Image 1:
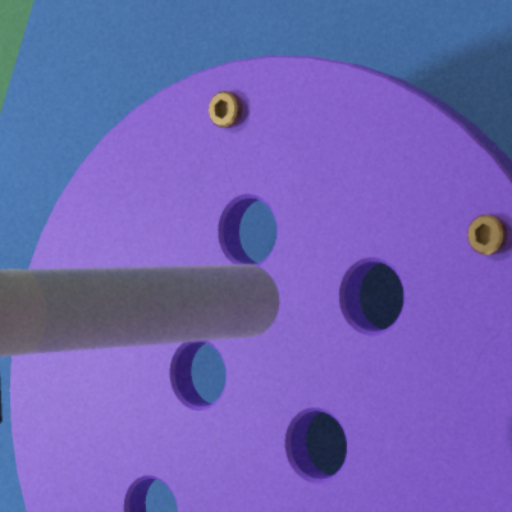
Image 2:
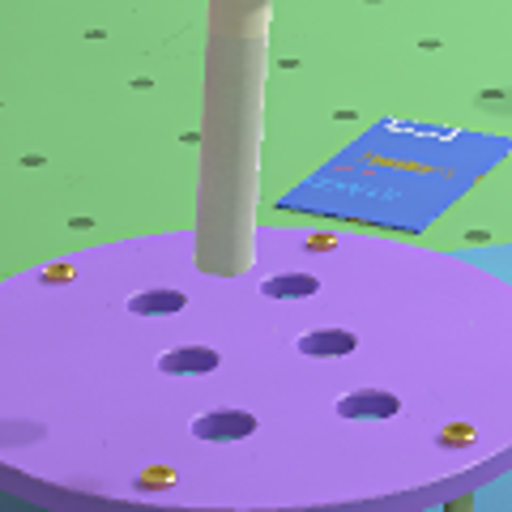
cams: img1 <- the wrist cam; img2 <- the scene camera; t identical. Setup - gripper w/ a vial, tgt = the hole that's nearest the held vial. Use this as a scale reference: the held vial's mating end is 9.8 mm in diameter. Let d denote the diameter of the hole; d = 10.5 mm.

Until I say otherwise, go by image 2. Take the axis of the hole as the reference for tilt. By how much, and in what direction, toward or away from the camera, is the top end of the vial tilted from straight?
5° away from the camera
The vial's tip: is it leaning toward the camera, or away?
toward
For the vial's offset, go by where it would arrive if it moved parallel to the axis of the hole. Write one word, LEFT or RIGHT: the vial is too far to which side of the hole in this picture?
RIGHT
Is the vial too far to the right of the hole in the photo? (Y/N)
Y
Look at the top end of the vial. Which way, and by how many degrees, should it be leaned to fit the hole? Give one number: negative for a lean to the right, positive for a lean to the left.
+5°
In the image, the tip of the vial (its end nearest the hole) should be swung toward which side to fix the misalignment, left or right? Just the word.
right
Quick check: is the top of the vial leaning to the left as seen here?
No.
